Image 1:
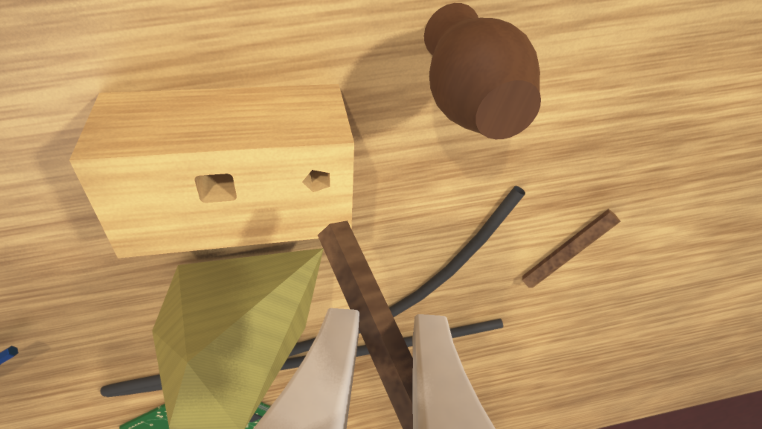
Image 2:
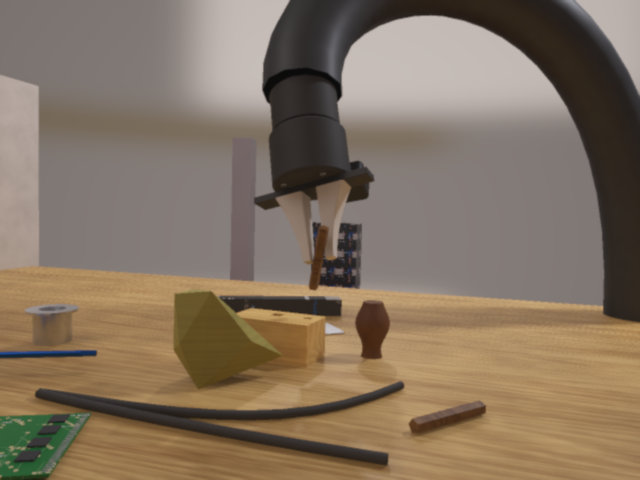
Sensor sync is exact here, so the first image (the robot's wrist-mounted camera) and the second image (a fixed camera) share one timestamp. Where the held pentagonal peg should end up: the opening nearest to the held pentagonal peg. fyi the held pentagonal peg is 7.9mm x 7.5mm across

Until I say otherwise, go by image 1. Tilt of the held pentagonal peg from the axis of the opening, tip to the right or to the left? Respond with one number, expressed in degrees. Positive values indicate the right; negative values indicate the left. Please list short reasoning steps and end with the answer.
Tip at (333, 229)
30 mm back along its center line: (386, 345)
If it were straight, that would be at (352, 339)
The difference has a component of 34.9 px to the right
At about 4.86 px/mm, that's 34.9 / 4.86 = 7.2 mm
Its tail end leans asin(7.2 / 30) = 14° that way, so its tip points to the left
So: -14

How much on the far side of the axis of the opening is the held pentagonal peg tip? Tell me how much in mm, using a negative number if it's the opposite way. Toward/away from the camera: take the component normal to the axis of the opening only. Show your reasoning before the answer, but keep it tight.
Image 1: tip at (333, 229), opening at (317, 180)
Image 2: tip at (313, 288), opening at (308, 318)
Let g be the gap along the axis, d the offset away from image 1's camera, and s the offset to the right in image 1
s ≈ 2.1 mm
In image 1 it looks 12.1 mm out along the axis: 0.65 g + 0.76 d - 0.01 s = 12.1
In image 2 it looks 23.9 mm out along the axis: 0.98 g - 0.2 d - 0.06 s = 23.9
Solving: g = 23.6 mm, d = -4.3 mm
So: -4.3

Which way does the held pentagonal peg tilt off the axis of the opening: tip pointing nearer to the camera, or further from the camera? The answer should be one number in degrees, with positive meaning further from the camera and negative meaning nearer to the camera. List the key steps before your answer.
If it were straight, the held pentagonal peg would be seen about 46° from end-on
It's seen about 67° from end-on
Its tail end leans 67 - 46 = 21° further from the camera, so its tip points nearer to the camera
So: -21

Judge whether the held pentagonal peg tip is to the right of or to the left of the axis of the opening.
Right

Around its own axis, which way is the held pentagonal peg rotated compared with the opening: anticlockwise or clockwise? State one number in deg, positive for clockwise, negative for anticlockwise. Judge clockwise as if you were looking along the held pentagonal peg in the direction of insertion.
0
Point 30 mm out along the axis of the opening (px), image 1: (329, 262)
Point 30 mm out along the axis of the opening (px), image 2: (309, 280)
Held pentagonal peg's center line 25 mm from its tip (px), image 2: (317, 260)
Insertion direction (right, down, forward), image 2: [-0.03, 1.00, 0.06]
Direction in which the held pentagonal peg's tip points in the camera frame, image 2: [-0.16, 0.89, 0.44]
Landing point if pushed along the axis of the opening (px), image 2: (312, 317)
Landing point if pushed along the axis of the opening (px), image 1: (322, 168)
